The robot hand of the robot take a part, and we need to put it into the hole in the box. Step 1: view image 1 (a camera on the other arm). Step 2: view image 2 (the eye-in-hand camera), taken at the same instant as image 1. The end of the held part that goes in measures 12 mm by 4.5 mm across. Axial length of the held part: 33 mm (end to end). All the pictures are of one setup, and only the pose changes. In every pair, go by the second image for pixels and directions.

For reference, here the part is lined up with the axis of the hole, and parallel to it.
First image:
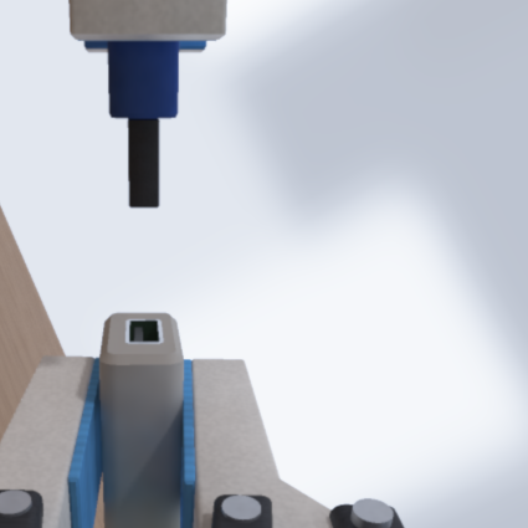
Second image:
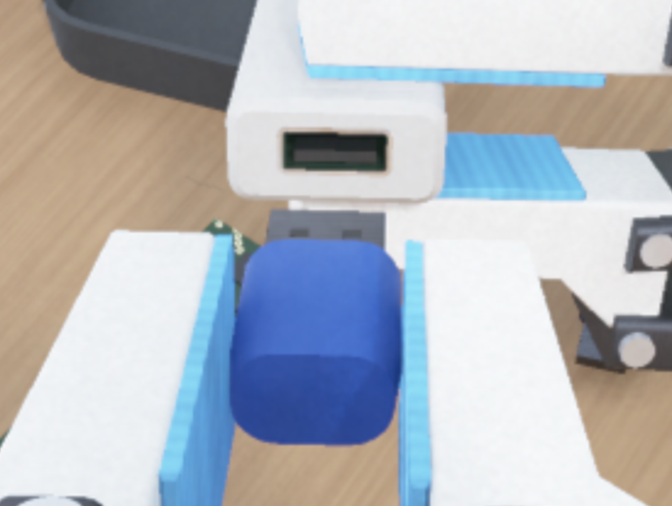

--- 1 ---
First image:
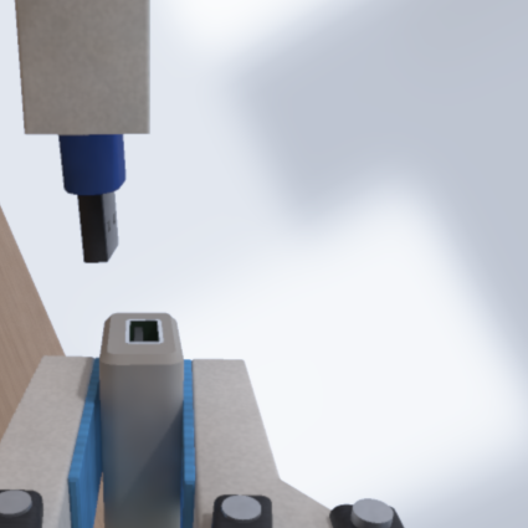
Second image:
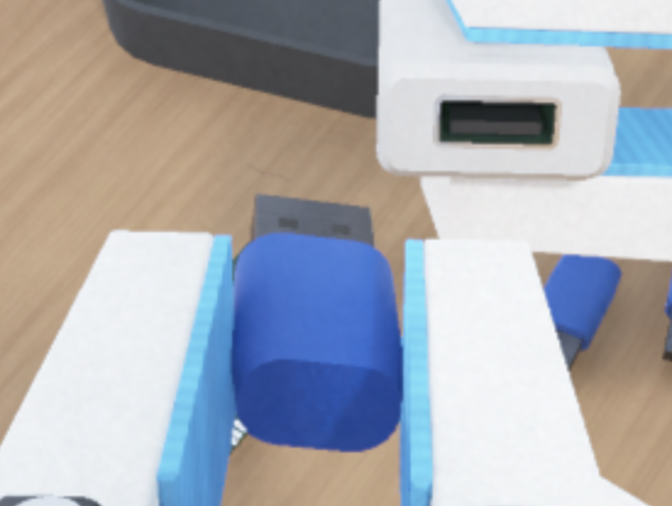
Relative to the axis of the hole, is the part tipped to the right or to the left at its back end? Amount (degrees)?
Right, 4.1°

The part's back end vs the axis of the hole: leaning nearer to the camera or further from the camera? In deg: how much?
Further, 3.4°

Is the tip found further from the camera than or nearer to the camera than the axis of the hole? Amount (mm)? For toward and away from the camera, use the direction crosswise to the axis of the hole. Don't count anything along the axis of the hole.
Further, 6.5 mm

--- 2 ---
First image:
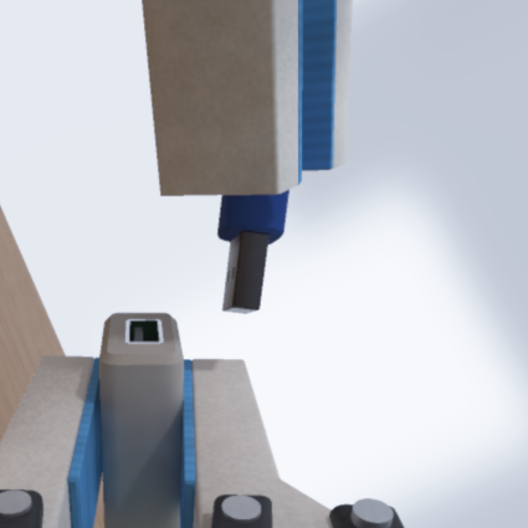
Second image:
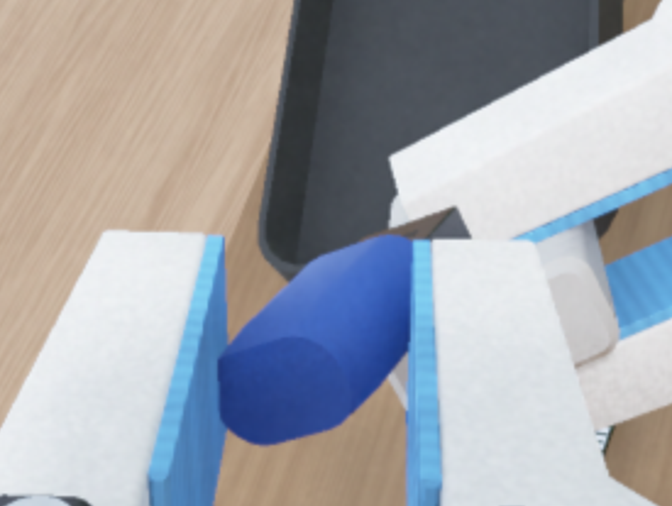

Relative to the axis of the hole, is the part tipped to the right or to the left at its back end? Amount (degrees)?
Left, 19.8°

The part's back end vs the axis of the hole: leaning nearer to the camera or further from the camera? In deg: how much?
Further, 1.8°

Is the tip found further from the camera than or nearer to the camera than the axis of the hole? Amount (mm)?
Nearer, 13.7 mm

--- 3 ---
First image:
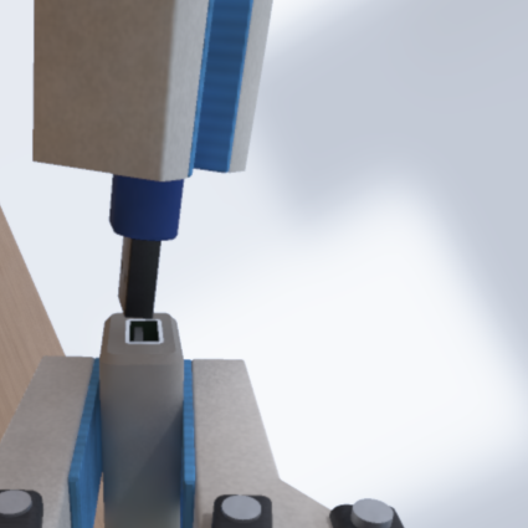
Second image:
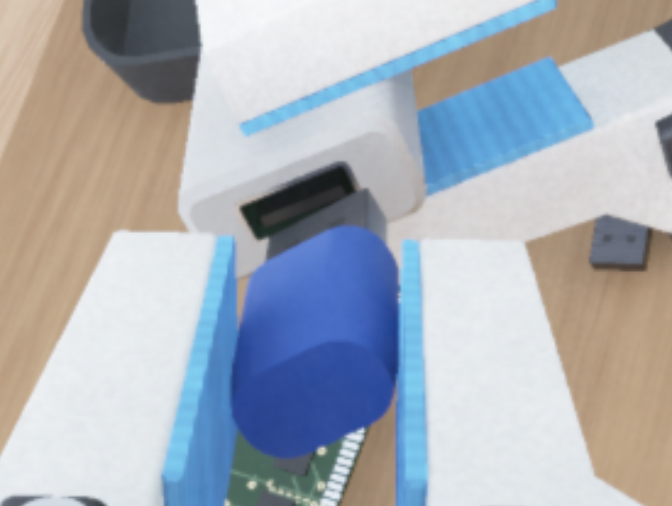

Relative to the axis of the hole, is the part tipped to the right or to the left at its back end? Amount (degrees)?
Left, 2.7°

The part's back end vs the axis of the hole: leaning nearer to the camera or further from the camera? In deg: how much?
Nearer, 5.4°

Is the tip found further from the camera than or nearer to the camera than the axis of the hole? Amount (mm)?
Further, 0.3 mm

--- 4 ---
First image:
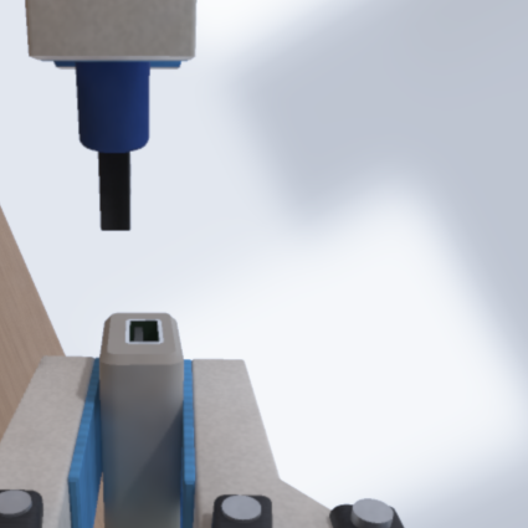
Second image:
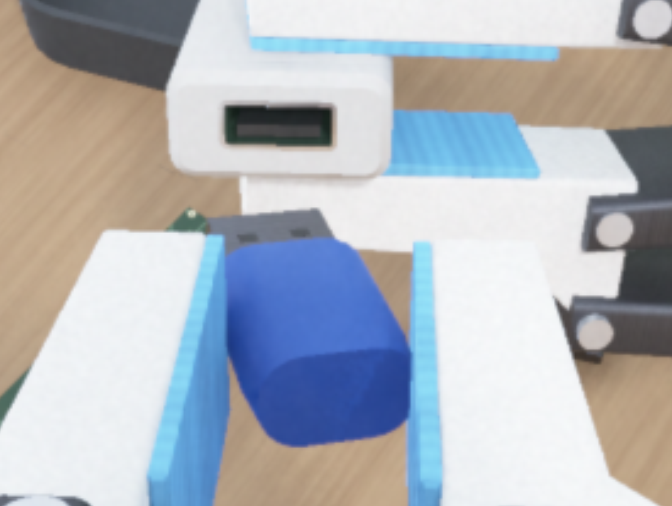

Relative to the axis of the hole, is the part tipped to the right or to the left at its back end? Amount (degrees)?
Right, 15.4°

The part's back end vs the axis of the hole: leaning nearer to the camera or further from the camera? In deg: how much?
Nearer, 3.2°

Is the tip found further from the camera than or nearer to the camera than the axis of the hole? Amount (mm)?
Further, 4.2 mm
